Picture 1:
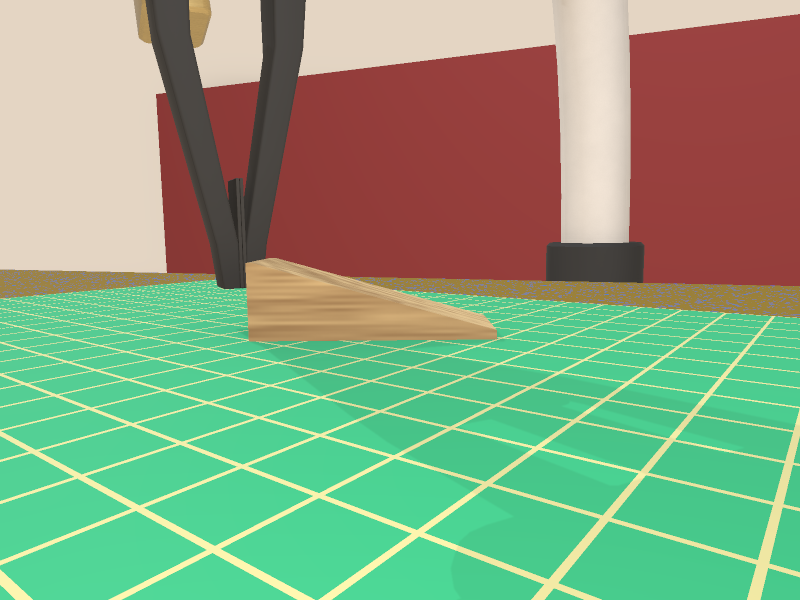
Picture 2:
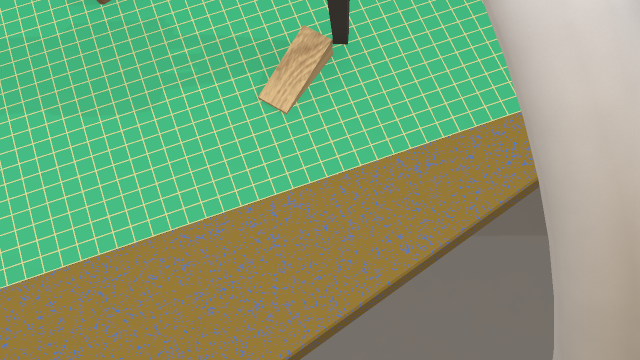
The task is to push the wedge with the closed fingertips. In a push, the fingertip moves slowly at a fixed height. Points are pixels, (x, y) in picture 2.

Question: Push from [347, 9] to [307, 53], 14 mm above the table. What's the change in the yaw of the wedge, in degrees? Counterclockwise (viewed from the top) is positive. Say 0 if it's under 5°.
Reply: 0
